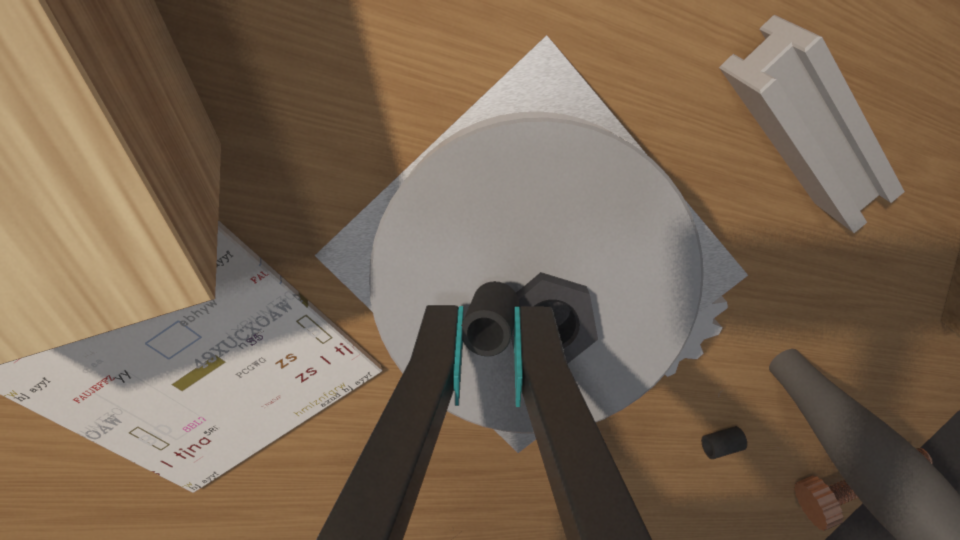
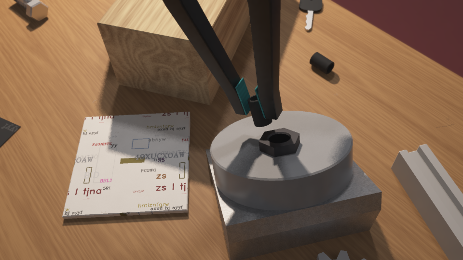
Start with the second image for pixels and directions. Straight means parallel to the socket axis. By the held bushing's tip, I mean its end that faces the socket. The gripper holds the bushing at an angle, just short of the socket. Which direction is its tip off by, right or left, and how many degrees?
Right, 8.7 degrees
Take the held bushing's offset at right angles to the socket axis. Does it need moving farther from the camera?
No.
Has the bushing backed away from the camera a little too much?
Yes
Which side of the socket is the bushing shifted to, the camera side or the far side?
The far side, 14 mm.
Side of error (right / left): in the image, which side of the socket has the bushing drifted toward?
Left
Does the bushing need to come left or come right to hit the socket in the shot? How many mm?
Right, 9 mm
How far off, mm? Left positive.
9 mm
